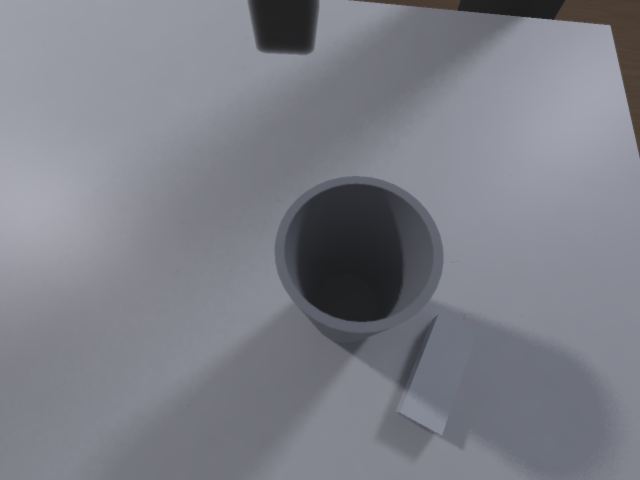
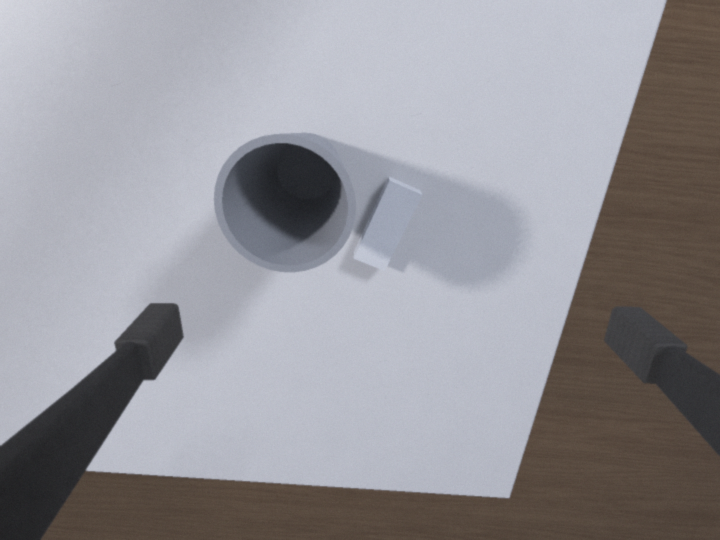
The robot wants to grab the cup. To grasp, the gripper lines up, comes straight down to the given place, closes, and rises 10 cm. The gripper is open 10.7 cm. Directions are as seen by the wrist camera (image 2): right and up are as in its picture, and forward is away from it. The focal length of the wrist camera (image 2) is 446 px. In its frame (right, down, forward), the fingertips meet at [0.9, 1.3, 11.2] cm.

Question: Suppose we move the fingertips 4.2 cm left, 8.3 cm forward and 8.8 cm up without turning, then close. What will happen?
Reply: The fingers miss it, and close on air.
